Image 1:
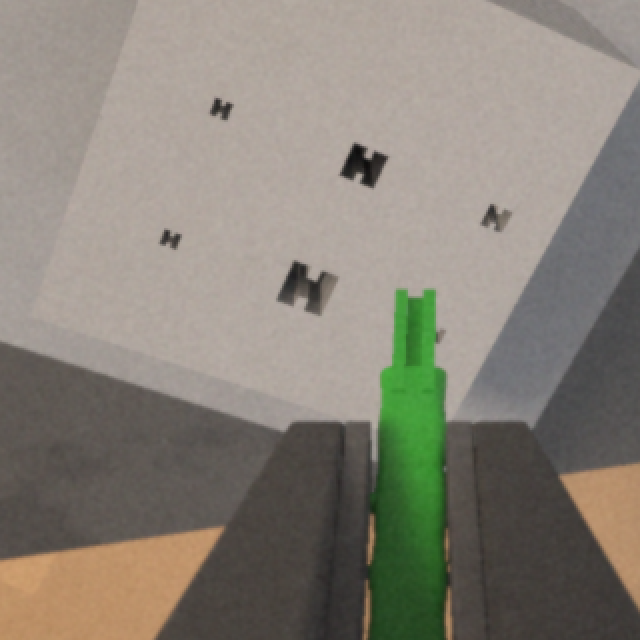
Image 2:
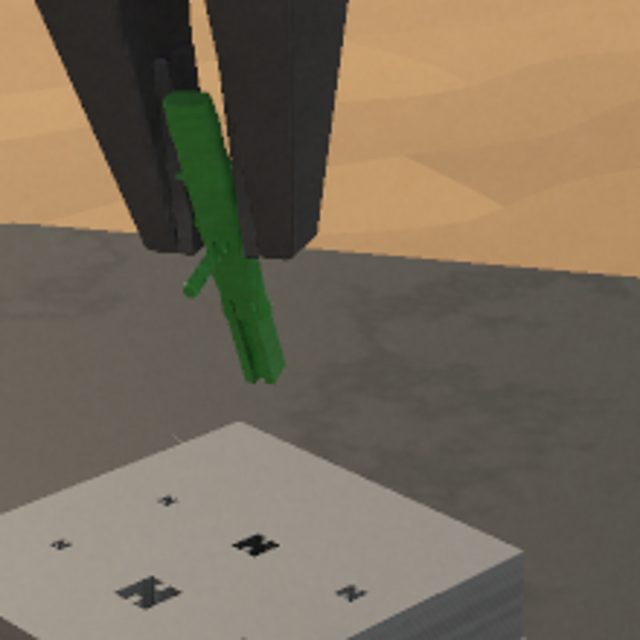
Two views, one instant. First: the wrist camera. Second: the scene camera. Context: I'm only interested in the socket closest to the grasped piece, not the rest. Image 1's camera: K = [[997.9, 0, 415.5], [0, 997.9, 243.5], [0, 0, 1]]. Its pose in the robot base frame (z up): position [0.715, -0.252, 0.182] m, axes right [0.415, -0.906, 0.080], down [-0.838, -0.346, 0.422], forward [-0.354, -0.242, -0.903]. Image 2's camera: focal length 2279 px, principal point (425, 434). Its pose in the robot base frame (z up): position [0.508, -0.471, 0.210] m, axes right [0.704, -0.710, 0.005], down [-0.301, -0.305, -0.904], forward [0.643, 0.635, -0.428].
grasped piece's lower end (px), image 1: (415, 302)
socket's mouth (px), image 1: (363, 165)
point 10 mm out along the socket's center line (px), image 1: (366, 197)
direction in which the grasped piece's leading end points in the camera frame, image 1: [0.02, -0.66, 0.75]
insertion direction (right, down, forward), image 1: [-0.08, -0.42, 0.90]
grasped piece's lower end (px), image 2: (266, 374)
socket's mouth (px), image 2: (256, 545)
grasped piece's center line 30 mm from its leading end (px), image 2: (207, 170)
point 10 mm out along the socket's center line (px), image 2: (253, 476)
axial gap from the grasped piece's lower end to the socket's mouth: 27 mm
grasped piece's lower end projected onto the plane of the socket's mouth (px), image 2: (271, 565)
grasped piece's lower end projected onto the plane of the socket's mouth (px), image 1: (398, 198)
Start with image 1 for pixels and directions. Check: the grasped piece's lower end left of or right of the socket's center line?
right
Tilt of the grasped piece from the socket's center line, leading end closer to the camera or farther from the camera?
closer
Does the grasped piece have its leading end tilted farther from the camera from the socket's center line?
no
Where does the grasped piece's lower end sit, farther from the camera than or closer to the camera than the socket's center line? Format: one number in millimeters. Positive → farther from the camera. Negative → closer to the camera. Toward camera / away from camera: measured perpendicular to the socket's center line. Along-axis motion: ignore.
+5
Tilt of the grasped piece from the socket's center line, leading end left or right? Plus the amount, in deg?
right, 7.1 deg
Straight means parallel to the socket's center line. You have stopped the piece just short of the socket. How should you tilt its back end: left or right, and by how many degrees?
Right, 7.1°
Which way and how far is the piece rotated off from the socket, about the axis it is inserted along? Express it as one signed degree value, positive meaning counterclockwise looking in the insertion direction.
+25.0°
